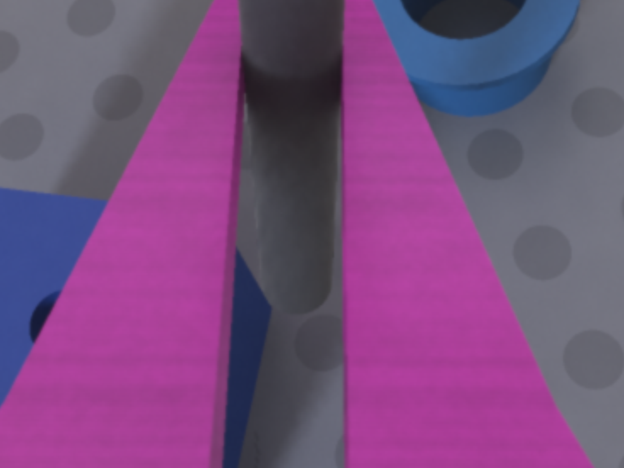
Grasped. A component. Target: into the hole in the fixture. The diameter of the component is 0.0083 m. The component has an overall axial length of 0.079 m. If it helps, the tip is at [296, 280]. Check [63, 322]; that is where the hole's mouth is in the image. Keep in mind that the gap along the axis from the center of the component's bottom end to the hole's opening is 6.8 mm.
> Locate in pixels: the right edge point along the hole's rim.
[96, 321]
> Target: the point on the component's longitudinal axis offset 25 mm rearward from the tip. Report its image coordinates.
[295, 193]
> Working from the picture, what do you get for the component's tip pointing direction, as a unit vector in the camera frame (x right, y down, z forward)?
[-0.02, 0.50, 0.87]
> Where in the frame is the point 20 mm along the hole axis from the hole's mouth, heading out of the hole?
[5, 265]
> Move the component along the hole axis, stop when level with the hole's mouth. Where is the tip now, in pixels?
[306, 299]
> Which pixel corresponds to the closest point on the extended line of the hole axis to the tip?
[44, 304]
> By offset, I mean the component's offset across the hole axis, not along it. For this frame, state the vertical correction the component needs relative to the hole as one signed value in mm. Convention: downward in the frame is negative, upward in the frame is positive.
-1 mm
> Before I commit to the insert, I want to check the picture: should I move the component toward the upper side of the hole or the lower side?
Move it toward the lower side in the picture.
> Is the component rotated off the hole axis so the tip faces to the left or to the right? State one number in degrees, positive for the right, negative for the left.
-10
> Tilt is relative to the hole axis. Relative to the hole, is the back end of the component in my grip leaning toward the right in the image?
Yes
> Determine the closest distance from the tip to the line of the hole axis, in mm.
30
